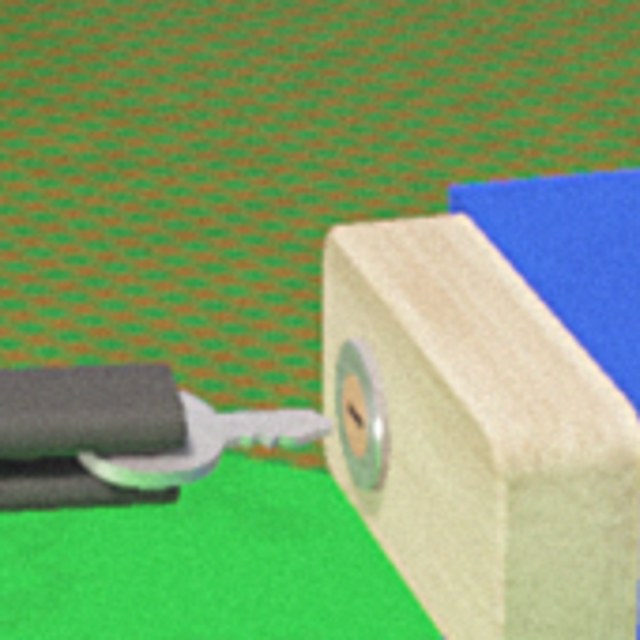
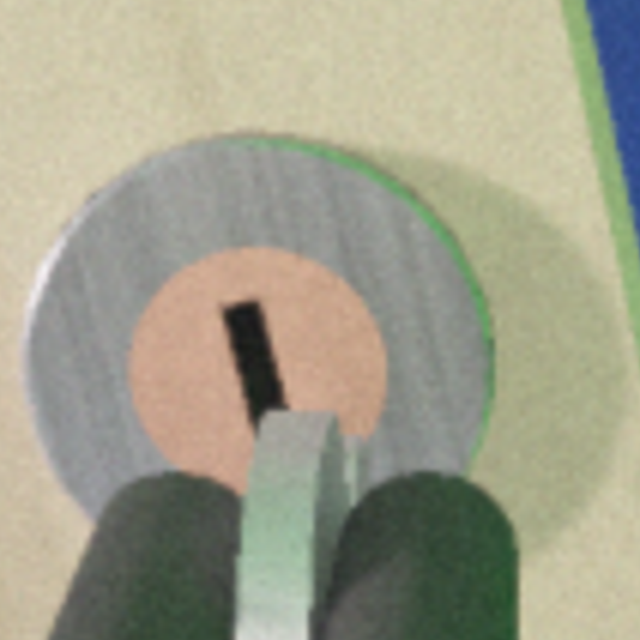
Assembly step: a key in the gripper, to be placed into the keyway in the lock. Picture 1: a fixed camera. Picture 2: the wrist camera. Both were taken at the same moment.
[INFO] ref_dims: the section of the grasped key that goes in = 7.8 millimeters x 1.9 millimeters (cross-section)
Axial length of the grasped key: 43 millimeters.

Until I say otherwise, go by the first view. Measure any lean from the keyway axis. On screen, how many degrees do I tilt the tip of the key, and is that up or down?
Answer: 4°, up
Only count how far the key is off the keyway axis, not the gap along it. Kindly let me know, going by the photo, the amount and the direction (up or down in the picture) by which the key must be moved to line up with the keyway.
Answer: Up, 1.5 mm
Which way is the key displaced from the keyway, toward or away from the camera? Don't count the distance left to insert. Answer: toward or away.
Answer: away
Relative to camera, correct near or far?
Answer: Near
